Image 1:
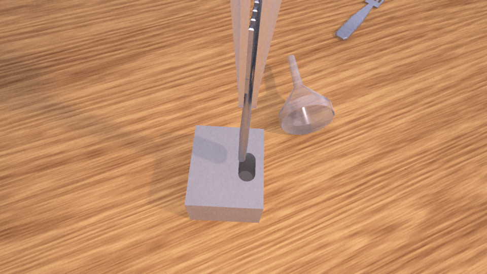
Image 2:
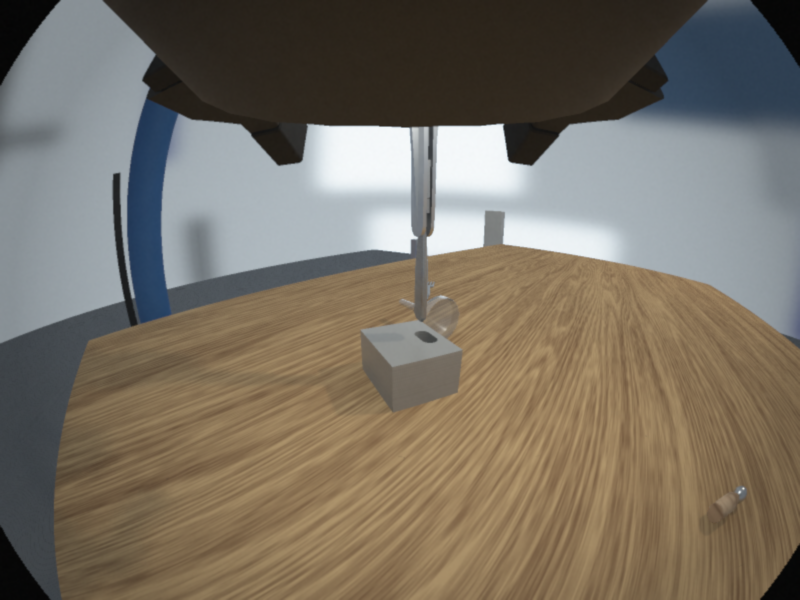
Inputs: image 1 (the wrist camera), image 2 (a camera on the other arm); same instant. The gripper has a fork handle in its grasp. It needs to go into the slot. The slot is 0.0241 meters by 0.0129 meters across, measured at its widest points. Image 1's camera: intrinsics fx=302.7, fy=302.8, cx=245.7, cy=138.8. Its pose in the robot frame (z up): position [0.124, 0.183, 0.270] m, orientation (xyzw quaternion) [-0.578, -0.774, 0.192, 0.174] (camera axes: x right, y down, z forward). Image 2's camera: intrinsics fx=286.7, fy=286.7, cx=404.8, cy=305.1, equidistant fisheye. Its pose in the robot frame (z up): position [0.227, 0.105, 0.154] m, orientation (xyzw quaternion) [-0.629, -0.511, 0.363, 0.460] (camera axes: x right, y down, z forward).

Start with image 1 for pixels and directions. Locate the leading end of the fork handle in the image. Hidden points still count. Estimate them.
[242, 154]
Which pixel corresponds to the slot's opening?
[247, 166]
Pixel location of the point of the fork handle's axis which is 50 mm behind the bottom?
[246, 115]
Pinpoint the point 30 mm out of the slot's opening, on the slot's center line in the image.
[249, 148]
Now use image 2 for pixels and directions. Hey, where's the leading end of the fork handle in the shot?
[419, 319]
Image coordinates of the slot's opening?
[425, 336]
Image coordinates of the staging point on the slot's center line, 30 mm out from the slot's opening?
[427, 300]
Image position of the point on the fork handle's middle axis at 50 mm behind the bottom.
[421, 255]
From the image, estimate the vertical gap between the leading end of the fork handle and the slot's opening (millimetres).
13.9 mm
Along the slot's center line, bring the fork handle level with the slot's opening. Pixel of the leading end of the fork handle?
[419, 335]
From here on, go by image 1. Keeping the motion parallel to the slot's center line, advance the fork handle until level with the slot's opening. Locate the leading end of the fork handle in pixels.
[242, 162]
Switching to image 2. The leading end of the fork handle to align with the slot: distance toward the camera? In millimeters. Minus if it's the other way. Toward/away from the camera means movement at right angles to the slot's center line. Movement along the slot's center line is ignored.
0.9
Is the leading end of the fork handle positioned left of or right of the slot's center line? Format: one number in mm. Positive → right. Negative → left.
-5.1
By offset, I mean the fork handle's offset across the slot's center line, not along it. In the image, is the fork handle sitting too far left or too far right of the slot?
Left
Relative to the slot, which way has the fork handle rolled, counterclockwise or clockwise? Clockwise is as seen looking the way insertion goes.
Clockwise
